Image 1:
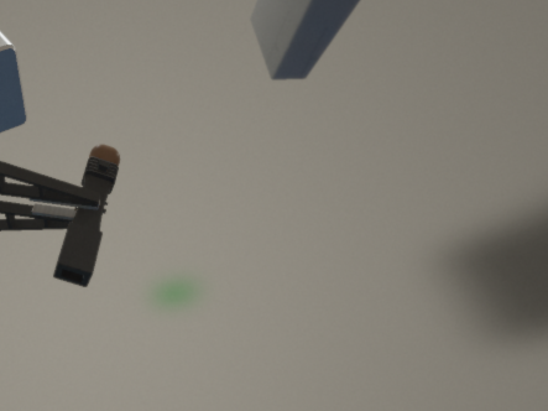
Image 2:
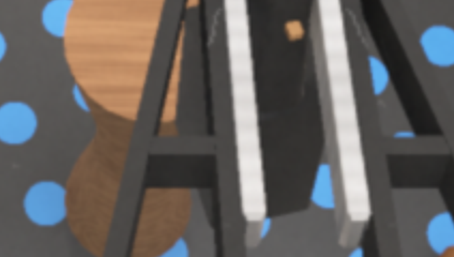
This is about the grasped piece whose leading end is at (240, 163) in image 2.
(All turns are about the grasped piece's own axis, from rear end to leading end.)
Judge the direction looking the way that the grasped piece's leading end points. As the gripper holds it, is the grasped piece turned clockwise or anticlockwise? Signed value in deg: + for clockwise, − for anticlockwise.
-14
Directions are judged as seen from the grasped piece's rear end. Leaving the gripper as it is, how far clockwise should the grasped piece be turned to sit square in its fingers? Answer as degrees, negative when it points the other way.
14
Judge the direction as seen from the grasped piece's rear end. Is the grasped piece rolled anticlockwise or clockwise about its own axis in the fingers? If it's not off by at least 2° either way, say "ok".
Anticlockwise
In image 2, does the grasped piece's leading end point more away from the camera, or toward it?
Away
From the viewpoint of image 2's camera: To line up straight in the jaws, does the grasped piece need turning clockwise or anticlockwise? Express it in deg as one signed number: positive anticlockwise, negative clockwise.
-14
